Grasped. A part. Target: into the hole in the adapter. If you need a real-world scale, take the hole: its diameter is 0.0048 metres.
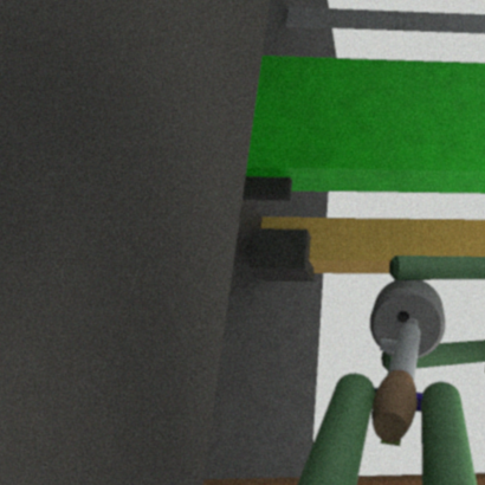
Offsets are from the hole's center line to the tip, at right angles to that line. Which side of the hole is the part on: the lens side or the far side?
the far side
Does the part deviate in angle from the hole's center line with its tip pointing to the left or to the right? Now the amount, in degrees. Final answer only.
right, 4 deg
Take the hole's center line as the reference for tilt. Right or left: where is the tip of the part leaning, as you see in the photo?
right
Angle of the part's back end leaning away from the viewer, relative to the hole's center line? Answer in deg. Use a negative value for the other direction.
0
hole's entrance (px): (403, 316)
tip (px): (412, 323)
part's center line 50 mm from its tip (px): (396, 396)
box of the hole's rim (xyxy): [396, 310, 409, 322]
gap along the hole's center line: 4 mm
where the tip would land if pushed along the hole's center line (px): (412, 320)
